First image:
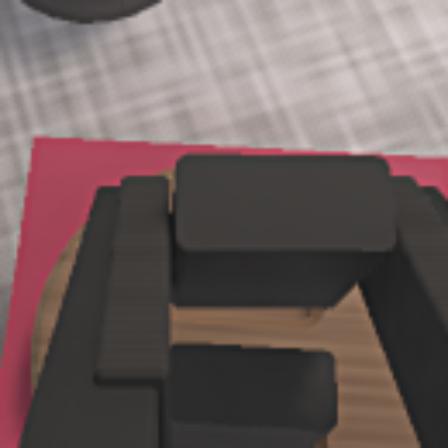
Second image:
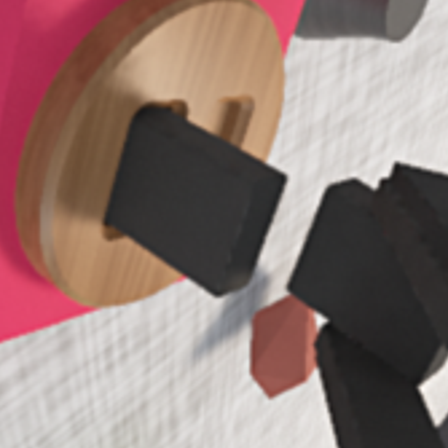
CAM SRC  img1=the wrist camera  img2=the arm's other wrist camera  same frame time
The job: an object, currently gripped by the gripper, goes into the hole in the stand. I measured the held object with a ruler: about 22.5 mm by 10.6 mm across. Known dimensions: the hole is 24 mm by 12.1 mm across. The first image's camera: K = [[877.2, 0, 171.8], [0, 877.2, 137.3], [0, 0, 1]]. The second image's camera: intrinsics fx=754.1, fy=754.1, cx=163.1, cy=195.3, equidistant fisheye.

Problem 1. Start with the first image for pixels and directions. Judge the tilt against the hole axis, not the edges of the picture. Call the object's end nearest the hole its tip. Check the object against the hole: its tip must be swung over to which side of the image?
Right
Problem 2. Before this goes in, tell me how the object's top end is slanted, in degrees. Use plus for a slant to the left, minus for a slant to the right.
-3°
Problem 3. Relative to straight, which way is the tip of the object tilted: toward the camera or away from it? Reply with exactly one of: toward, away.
away
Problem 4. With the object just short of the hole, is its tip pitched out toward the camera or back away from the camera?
Back away from the camera
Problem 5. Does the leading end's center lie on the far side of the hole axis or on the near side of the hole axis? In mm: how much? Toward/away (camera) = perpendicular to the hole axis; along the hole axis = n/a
near side, 7.8 mm
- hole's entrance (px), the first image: (242, 278)
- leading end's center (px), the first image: (252, 269)
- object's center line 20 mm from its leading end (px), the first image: (272, 229)
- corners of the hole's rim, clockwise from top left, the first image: (173, 240), (313, 248), (313, 317), (169, 309)
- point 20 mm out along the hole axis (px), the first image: (251, 239)
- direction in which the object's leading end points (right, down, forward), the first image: [-0.02, 0.37, 0.93]
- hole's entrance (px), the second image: (217, 159)
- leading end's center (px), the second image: (320, 234)
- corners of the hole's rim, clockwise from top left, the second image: (216, 106), (251, 103), (217, 206), (182, 214)
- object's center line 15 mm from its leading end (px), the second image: (386, 278)
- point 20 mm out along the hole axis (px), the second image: (295, 203)
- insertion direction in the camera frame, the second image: [-0.72, -0.45, 0.53]
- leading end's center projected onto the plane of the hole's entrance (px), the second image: (194, 160)
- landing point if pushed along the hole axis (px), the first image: (237, 324)
